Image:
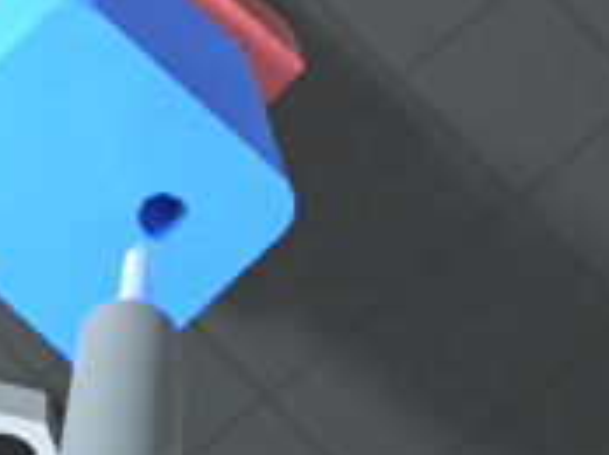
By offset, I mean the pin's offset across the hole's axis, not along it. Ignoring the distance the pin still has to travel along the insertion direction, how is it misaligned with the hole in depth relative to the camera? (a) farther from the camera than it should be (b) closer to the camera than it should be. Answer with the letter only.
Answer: b
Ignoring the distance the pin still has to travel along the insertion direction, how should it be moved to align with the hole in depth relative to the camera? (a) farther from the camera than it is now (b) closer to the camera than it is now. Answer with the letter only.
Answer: a
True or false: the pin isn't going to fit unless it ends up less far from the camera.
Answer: False
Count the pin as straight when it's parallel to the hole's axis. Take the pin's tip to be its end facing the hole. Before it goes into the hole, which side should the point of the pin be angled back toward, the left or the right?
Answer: It should be angled back toward the left.
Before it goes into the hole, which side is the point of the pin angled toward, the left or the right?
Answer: It's angled toward the right.
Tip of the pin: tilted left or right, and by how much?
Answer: Right by 5.5°
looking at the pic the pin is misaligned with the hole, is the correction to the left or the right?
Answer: to the right
